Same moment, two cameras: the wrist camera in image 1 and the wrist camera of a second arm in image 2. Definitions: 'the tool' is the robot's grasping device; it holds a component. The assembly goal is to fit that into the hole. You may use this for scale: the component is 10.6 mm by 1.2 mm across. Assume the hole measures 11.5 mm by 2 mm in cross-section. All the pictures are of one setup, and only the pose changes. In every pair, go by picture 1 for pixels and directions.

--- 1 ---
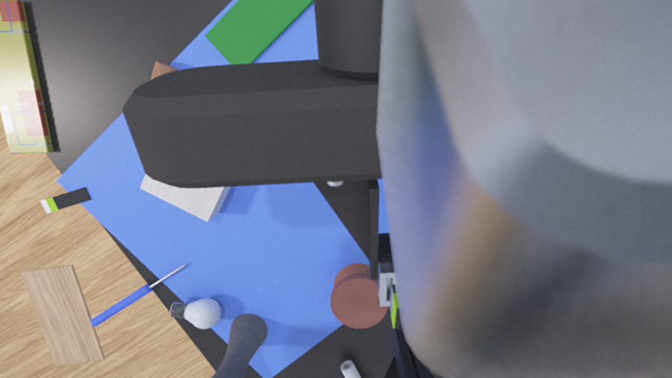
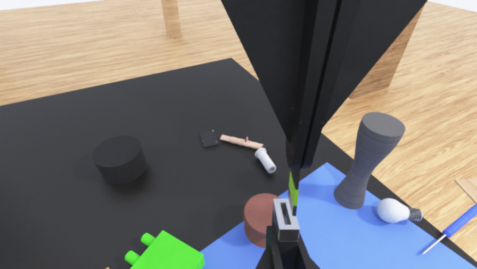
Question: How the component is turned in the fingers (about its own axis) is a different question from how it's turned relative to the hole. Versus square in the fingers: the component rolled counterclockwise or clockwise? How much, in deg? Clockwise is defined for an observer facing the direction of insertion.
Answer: 0 degrees

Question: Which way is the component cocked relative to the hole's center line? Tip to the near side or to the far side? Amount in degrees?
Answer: 0 degrees

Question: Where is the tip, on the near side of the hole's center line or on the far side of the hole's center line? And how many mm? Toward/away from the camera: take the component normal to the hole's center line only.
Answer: Near side, 6.0 mm

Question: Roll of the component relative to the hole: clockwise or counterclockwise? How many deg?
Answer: Clockwise, 3 degrees

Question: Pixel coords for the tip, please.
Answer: (392, 295)

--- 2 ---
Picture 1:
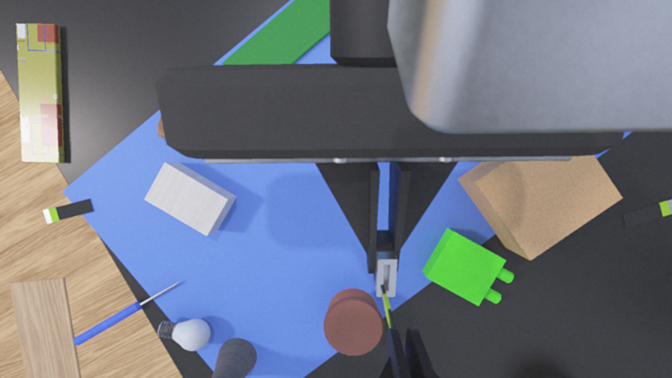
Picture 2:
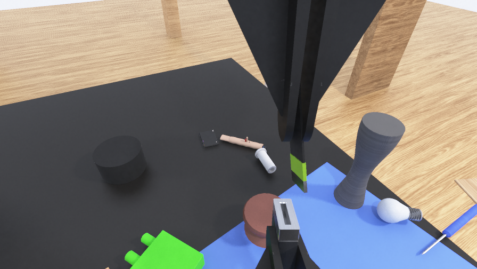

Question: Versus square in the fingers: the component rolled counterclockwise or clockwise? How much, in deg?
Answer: Counterclockwise, 9 degrees

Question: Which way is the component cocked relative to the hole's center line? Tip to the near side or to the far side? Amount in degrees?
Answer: Near side, 11 degrees

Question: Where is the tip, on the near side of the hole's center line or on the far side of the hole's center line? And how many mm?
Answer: Near side, 3.8 mm

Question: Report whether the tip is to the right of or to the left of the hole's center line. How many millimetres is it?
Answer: Left, 2.3 mm

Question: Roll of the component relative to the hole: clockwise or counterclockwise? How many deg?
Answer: Counterclockwise, 10 degrees

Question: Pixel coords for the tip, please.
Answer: (383, 295)

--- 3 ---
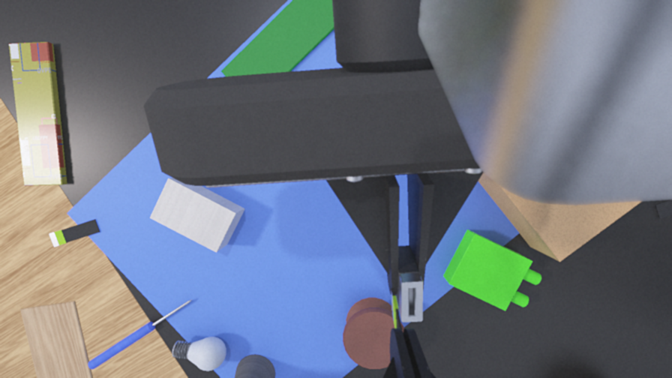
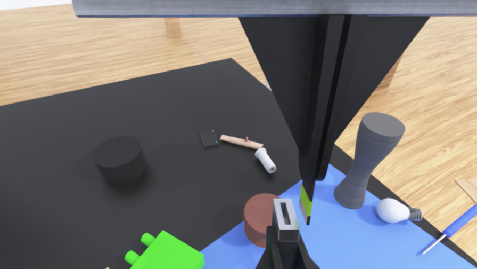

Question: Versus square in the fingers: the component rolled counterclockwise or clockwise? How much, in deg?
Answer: Counterclockwise, 5 degrees

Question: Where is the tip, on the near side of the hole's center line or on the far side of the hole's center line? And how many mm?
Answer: Near side, 2.4 mm

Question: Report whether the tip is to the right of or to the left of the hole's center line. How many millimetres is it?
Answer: Left, 6.1 mm

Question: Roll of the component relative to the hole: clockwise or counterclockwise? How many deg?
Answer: Counterclockwise, 2 degrees

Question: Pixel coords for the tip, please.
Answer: (393, 301)

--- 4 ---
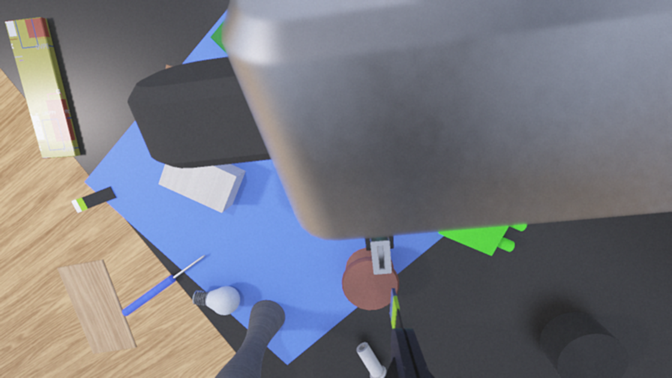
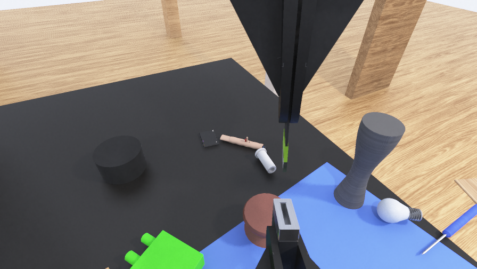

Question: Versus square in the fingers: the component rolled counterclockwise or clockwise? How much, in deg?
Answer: Clockwise, 1 degree

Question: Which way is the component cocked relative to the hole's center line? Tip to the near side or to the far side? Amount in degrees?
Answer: Far side, 8 degrees

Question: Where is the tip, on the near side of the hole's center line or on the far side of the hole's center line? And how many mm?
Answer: Far side, 0.8 mm

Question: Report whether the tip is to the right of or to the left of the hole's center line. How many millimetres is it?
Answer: Right, 1.9 mm

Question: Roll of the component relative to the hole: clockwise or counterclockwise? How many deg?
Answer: Clockwise, 8 degrees

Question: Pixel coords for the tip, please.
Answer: (392, 301)
